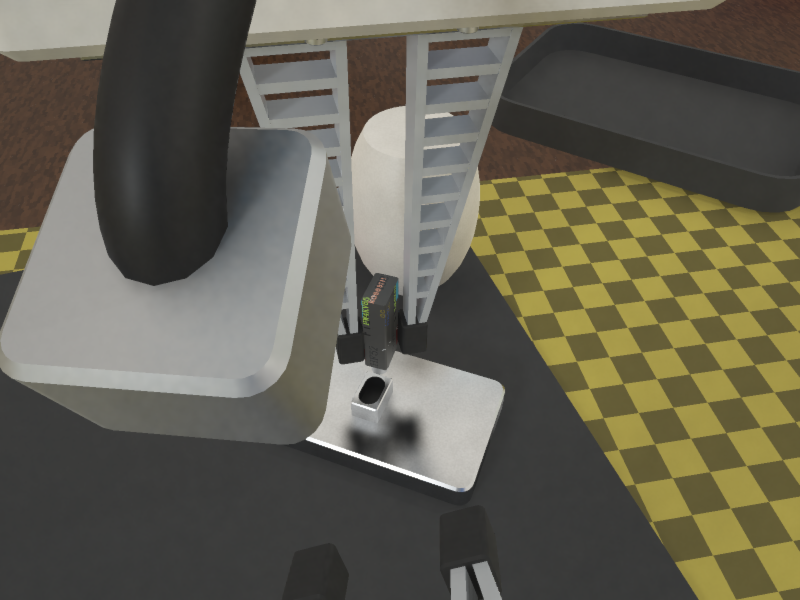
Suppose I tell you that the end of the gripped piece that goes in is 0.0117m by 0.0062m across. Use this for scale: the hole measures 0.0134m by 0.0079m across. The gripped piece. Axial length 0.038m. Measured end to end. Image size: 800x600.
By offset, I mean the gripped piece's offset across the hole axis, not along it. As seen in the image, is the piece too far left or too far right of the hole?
Too far right

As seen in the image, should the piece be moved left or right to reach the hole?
Left

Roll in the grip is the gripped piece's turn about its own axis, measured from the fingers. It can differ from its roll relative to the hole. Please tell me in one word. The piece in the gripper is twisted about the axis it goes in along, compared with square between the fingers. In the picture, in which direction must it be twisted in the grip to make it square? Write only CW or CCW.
CCW

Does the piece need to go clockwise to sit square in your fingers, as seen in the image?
No

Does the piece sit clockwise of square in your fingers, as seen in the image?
Yes

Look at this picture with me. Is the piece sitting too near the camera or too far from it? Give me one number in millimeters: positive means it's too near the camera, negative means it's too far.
-6 mm

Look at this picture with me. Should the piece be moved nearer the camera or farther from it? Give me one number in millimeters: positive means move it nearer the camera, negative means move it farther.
+6 mm
